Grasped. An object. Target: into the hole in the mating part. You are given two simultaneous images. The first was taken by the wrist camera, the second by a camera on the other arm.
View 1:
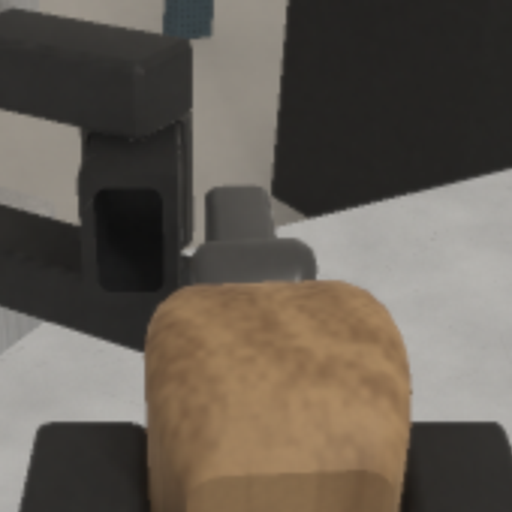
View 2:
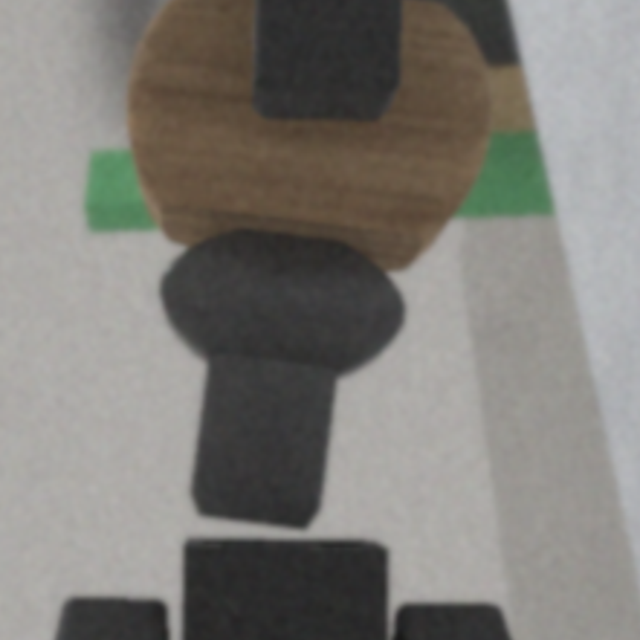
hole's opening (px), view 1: [129, 241]
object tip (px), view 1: [234, 225]
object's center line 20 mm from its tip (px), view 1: [248, 321]
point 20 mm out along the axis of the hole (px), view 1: [118, 321]
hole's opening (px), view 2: [283, 542]
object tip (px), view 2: [251, 524]
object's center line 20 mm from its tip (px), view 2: [274, 347]
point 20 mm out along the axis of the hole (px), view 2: [285, 340]
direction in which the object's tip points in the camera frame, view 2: [-0.13, 0.99, -0.08]
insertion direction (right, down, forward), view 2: [-0.01, 1.00, -0.02]
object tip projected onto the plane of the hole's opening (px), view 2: [251, 533]
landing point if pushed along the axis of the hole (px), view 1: [234, 221]
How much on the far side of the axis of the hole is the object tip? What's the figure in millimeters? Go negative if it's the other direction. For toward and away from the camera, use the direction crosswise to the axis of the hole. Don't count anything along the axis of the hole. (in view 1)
-3.7
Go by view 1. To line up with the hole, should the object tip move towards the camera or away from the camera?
away
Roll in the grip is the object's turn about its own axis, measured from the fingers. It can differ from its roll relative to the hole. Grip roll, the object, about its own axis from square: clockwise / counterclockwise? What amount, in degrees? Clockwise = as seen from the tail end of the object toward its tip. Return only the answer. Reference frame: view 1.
0.2° clockwise
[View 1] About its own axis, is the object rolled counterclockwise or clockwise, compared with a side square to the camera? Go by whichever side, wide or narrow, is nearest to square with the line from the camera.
clockwise
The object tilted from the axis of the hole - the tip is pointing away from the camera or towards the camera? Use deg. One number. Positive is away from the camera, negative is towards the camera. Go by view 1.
-6.7
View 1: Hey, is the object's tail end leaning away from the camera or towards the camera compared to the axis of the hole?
away
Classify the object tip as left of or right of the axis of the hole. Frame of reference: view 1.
right
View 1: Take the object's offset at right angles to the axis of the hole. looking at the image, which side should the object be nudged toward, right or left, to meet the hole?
left
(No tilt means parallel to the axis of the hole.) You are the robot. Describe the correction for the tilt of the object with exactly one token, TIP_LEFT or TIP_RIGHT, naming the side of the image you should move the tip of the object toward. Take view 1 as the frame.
TIP_RIGHT
